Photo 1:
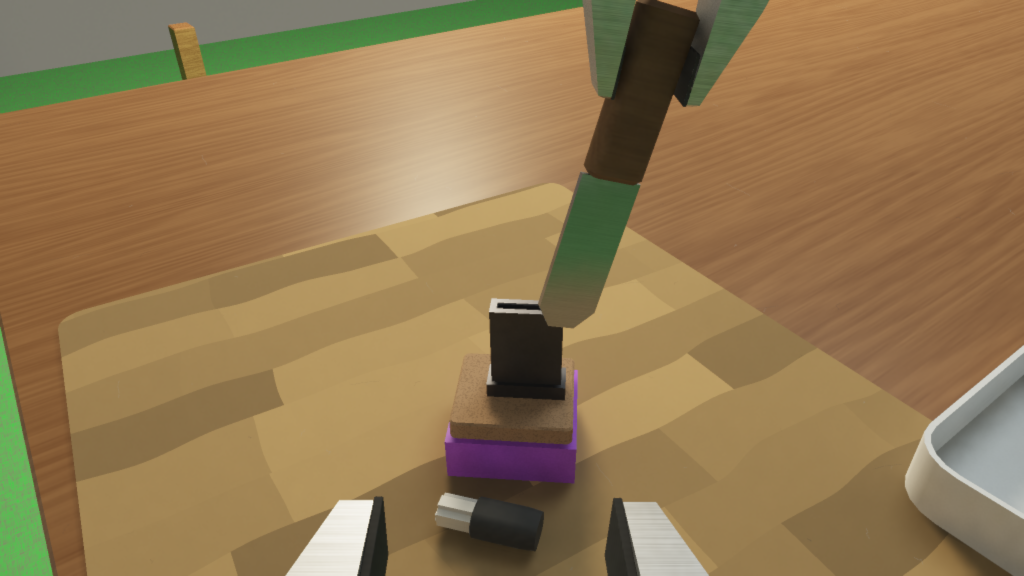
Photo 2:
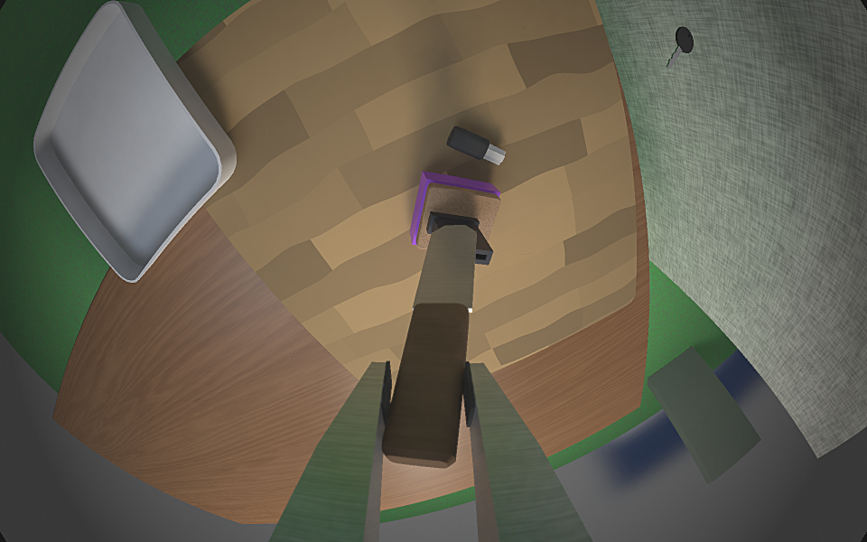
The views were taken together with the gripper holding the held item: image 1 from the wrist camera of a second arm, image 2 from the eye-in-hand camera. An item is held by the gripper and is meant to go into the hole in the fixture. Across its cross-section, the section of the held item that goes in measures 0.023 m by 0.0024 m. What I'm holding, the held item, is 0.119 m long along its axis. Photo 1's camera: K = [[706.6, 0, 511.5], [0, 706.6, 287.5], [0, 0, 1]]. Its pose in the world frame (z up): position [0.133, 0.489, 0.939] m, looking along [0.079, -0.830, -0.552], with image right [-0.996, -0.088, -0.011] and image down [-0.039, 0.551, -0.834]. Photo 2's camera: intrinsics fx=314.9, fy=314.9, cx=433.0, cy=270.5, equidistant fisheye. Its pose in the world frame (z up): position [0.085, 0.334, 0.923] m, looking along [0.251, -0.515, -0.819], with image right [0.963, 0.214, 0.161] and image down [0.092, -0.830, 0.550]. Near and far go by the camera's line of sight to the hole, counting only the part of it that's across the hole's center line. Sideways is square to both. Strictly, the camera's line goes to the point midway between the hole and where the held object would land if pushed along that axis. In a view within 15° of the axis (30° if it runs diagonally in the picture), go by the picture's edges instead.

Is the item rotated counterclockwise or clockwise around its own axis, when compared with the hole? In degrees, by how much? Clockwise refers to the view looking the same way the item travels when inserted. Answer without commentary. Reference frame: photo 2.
20° counterclockwise

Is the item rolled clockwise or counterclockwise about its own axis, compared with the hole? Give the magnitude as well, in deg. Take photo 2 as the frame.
20° counterclockwise

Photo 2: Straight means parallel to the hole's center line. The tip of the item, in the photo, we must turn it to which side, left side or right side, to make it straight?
left

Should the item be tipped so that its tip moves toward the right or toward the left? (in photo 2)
Its tip should move toward the left.

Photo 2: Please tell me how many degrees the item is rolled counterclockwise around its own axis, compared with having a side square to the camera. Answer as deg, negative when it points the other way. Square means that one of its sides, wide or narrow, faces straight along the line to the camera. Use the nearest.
+12

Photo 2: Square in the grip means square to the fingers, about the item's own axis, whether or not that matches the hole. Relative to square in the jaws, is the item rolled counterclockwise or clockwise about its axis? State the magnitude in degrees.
9° counterclockwise

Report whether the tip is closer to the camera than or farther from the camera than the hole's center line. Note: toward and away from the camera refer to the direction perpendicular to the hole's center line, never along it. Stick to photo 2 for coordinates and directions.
closer

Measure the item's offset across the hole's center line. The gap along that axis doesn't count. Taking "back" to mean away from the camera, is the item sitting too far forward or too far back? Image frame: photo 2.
too far forward
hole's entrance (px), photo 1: [526, 306]
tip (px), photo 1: [560, 326]
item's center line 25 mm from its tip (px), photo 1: [580, 268]
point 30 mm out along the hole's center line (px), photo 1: [527, 243]
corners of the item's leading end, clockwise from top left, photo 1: [547, 324], [572, 326], [573, 328], [548, 325]
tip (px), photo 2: [455, 226]
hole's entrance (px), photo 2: [467, 255]
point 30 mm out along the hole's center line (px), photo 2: [482, 285]
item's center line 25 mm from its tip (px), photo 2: [450, 254]
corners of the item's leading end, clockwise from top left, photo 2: [444, 225], [465, 224], [465, 226], [445, 227]
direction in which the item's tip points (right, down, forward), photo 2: [0.13, -0.64, 0.76]
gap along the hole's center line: 0.5 cm
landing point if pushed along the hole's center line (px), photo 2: [452, 221]
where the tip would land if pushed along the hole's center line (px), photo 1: [559, 337]
